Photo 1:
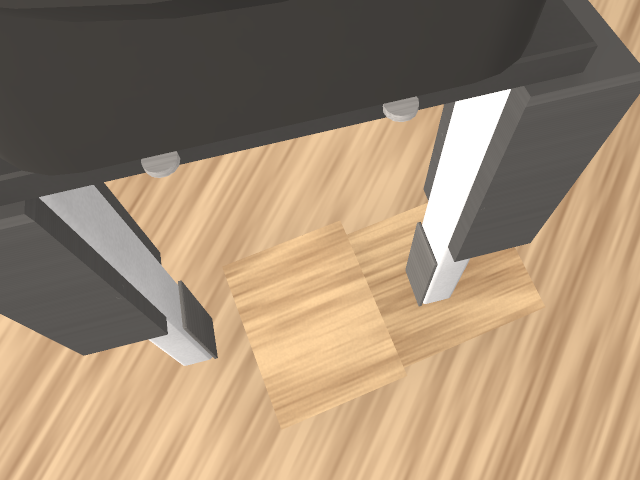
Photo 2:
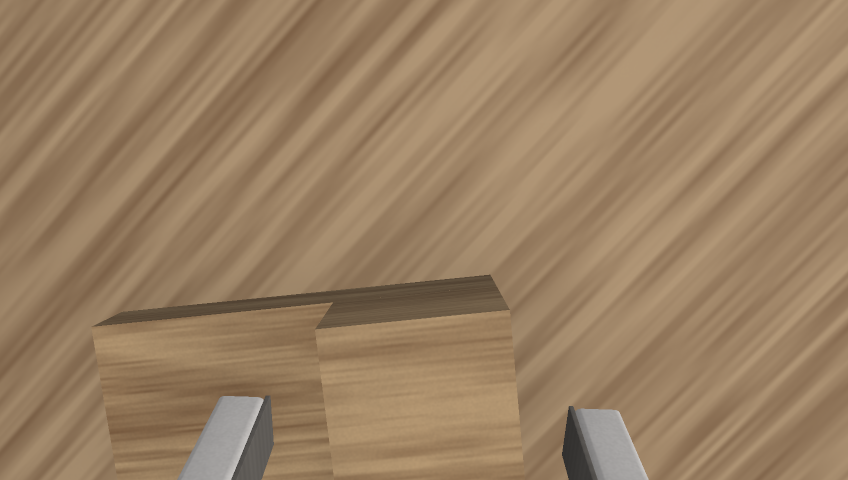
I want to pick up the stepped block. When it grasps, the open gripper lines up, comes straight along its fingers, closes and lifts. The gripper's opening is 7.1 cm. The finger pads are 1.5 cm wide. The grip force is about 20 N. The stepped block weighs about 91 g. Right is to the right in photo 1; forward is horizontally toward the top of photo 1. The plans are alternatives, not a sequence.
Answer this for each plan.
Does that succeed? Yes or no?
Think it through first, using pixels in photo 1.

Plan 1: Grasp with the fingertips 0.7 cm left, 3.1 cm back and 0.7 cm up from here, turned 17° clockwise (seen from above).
Open fingertips: (181, 401) and (402, 414)
Their height above the table: 3.5 cm
Way in: clear.
The fingers overlap it by 1.0 cm from their tips.
They meet a corner or a slope.
That's too steep for friction to hold.
Answer: No

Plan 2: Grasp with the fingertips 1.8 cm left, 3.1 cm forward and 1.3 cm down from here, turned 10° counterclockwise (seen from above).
Open fingertips: (184, 272) and (351, 199)
Their height above the table: 1.5 cm
Way in: clear.
Between the pads: nothing. They close 0.4 cm to the side of it.
Answer: No
